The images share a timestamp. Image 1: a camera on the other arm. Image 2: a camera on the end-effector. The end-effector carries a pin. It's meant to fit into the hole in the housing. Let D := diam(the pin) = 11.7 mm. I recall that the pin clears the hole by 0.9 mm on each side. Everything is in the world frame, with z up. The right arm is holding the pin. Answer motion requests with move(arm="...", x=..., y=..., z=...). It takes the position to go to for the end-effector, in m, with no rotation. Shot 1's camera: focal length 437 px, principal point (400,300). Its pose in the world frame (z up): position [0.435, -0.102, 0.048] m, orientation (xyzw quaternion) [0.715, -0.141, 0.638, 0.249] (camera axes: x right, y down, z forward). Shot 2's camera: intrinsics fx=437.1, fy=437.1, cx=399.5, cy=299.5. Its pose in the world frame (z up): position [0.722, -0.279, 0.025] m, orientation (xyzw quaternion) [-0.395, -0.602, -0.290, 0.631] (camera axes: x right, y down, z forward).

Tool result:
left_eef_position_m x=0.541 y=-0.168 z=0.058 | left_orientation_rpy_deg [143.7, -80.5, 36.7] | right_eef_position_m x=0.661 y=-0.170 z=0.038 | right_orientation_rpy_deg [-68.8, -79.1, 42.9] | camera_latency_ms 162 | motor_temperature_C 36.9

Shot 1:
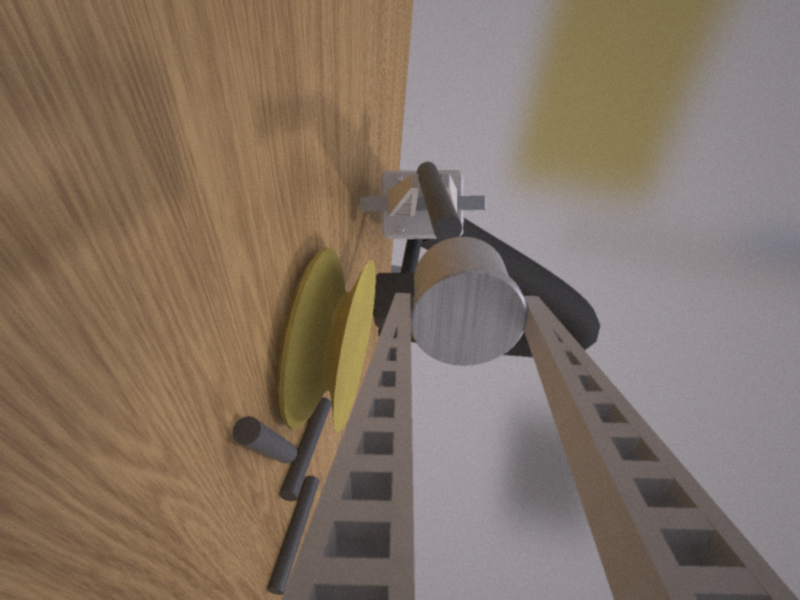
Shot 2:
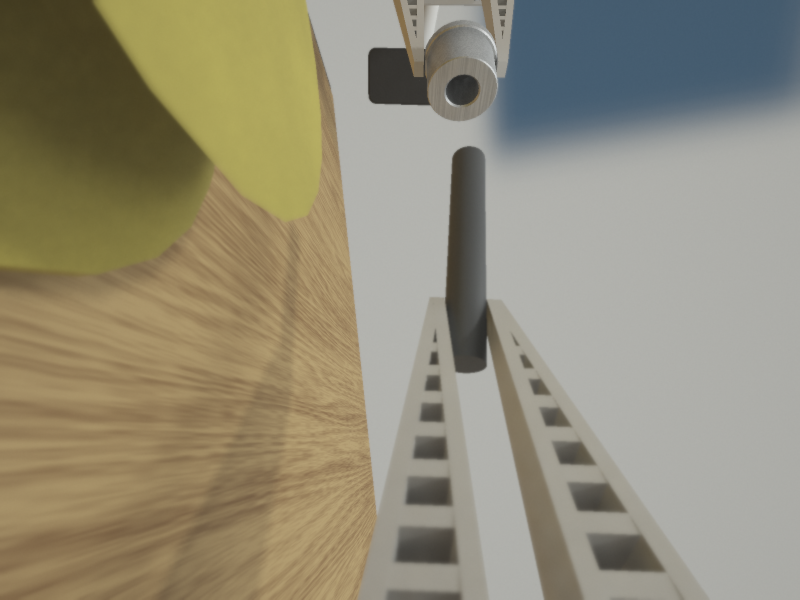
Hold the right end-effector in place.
move(arm="right", x=0.661, y=-0.170, z=0.038)
